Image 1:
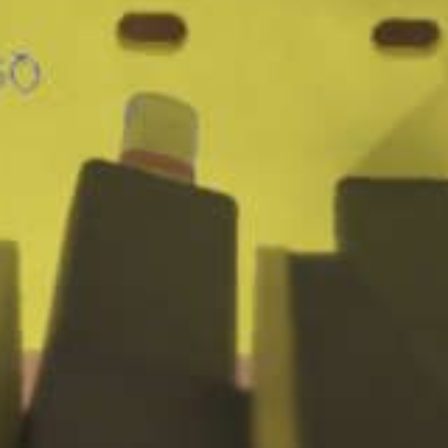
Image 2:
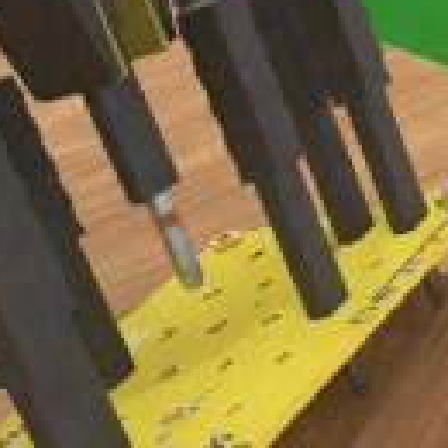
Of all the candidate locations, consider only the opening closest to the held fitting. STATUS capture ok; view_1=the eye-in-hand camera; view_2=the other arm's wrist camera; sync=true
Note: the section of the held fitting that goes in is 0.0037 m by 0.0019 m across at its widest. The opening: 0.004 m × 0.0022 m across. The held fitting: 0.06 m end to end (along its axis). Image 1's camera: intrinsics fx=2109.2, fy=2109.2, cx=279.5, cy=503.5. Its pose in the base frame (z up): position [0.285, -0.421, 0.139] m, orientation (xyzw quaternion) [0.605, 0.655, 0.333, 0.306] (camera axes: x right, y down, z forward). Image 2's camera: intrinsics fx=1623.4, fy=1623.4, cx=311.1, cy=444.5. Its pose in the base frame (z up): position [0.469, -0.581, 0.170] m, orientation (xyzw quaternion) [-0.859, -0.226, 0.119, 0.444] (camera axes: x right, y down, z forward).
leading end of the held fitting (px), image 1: (163, 105)
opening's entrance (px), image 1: (151, 32)
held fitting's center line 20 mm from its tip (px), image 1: (147, 265)
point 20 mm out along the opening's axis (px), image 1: (135, 164)
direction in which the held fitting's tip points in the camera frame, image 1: [-0.02, -0.50, 0.86]
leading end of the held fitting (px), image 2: (196, 287)
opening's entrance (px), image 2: (224, 365)
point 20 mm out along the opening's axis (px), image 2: (168, 235)
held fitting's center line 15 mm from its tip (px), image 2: (153, 187)
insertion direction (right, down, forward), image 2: [0.36, 0.85, 0.38]
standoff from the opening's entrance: 11.6 mm
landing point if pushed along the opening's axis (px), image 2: (228, 361)
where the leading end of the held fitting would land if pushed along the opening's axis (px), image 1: (169, 34)
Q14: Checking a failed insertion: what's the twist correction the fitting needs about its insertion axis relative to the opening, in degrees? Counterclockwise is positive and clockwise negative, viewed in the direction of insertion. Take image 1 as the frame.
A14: 15°
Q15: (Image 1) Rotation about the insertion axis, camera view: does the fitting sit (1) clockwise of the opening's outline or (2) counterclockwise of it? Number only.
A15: 1
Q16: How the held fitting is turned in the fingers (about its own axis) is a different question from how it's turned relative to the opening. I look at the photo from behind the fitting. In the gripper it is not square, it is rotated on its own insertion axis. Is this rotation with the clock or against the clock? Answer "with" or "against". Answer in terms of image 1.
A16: with
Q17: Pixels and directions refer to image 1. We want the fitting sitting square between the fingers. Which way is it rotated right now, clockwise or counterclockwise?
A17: Right now it's rotated clockwise, by 15°.
